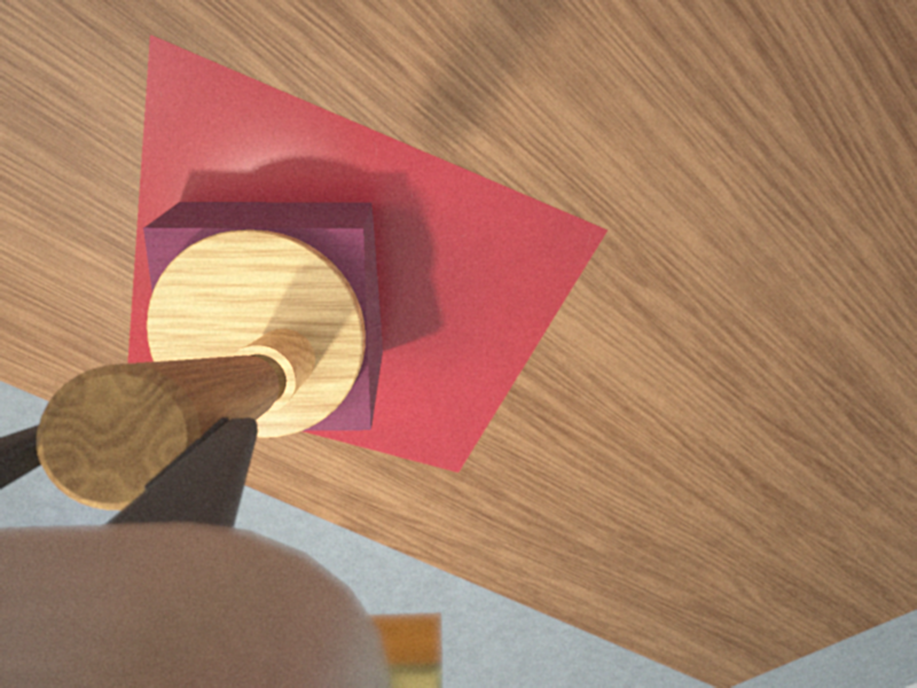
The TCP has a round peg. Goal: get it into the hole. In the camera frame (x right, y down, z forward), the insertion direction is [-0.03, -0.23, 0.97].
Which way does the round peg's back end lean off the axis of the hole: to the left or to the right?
right

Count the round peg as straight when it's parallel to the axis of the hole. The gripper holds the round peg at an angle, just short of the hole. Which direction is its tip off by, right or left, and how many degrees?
Left, 10 degrees

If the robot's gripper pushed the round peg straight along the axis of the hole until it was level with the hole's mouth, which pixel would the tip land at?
[275, 362]

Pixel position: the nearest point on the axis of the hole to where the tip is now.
[227, 407]

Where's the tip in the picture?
[246, 386]

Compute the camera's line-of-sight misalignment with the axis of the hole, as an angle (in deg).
26

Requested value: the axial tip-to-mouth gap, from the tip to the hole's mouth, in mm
42.8

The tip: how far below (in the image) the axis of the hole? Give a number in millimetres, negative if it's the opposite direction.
-9.9

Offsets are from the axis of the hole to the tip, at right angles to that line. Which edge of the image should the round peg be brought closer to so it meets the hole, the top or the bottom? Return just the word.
bottom

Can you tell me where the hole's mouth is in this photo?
[259, 379]

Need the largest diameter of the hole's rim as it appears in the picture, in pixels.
56

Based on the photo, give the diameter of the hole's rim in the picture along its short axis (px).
50

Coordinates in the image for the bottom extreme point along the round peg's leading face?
[247, 414]

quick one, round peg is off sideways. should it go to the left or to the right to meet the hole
to the left

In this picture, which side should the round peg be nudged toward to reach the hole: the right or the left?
It should be nudged toward the left.

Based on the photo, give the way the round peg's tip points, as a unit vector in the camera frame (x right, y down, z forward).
[-0.21, 0.01, 0.98]

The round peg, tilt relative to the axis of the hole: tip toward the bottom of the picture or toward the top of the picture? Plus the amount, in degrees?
13° down

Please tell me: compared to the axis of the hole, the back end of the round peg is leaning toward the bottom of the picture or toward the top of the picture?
up
